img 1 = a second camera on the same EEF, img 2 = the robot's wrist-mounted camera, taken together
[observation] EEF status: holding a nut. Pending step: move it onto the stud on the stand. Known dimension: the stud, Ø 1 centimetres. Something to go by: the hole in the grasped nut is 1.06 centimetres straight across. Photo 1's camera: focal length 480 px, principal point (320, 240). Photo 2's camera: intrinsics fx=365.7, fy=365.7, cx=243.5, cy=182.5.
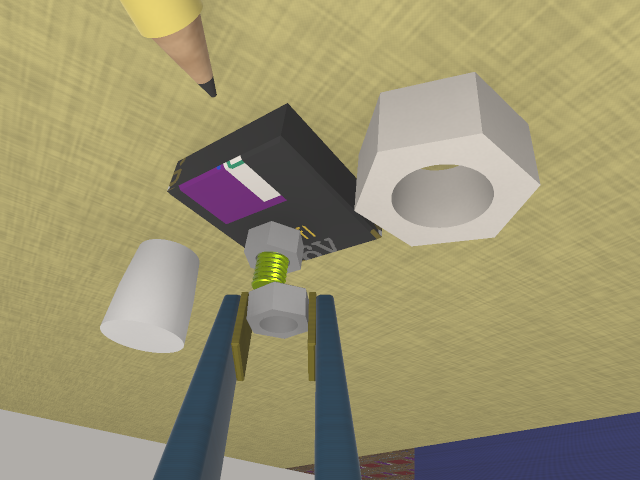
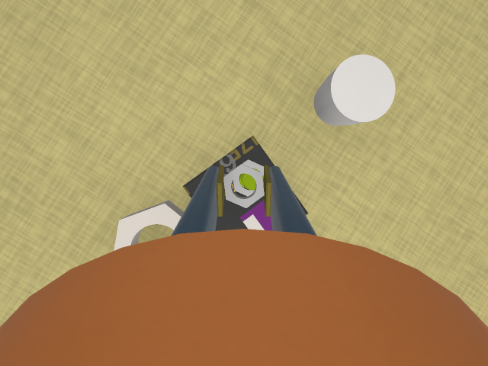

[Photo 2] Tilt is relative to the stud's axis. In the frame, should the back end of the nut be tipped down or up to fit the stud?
up
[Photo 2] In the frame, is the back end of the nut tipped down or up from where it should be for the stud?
down
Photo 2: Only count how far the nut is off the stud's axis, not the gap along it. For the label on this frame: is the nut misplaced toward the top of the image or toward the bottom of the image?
Bottom
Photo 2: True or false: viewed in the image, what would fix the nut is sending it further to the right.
True
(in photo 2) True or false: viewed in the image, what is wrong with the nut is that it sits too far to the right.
False
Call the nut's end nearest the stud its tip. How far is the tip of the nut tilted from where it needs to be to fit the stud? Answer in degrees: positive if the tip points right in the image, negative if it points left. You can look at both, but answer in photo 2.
+6°
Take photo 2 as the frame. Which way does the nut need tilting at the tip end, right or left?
Left
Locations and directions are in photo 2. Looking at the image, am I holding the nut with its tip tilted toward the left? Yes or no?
No
